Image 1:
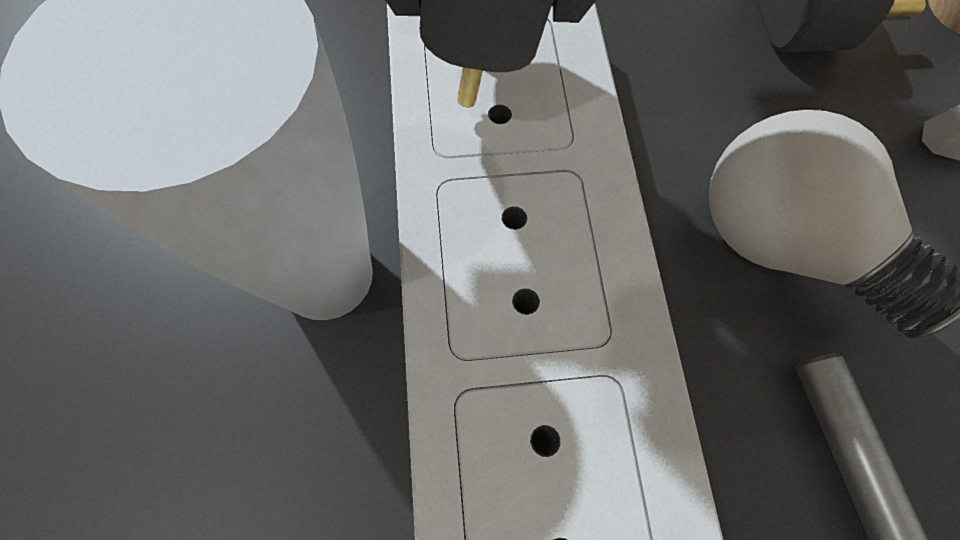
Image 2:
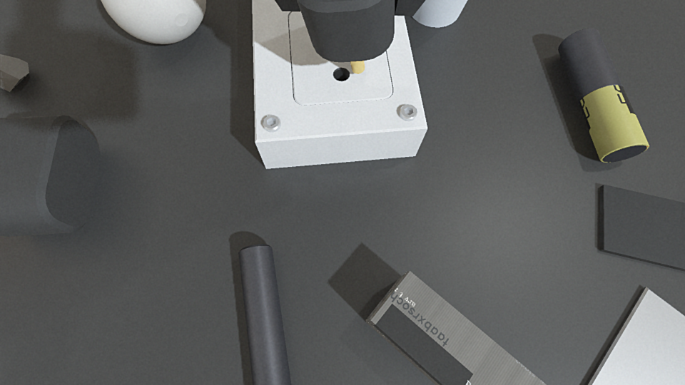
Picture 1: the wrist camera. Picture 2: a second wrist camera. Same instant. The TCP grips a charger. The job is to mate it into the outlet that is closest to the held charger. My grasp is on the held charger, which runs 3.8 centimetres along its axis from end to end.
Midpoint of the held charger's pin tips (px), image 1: (467, 72)
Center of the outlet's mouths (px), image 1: (495, 81)
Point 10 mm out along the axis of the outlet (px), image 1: (497, 50)
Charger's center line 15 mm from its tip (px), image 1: (478, 16)
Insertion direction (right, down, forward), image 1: [-0.02, 0.36, 0.93]
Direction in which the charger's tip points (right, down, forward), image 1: [-0.18, 0.46, 0.87]
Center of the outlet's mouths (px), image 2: (338, 51)
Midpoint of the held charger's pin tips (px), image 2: (358, 43)
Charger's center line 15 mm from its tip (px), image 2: (353, 11)
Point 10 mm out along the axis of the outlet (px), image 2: (338, 29)
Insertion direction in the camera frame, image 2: [-0.02, 0.36, 0.93]
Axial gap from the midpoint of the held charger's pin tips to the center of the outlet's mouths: 3.5 mm
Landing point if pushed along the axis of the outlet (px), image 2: (358, 51)
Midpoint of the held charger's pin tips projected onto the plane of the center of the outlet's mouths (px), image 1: (467, 82)
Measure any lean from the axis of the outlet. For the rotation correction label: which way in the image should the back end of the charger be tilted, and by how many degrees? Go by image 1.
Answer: Left, 9°
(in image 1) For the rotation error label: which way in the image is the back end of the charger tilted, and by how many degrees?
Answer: Right, 9°
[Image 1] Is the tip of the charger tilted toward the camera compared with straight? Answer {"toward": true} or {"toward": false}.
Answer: {"toward": true}
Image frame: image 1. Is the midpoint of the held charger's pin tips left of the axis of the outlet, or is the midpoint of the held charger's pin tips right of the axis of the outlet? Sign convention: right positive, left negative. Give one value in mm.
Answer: -6.7
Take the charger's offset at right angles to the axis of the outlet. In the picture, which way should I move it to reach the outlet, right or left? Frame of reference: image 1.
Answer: right
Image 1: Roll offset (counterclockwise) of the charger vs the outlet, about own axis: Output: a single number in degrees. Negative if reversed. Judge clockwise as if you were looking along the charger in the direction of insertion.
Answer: -8
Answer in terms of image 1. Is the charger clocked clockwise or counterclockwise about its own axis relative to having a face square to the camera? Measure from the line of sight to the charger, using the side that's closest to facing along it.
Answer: Counterclockwise
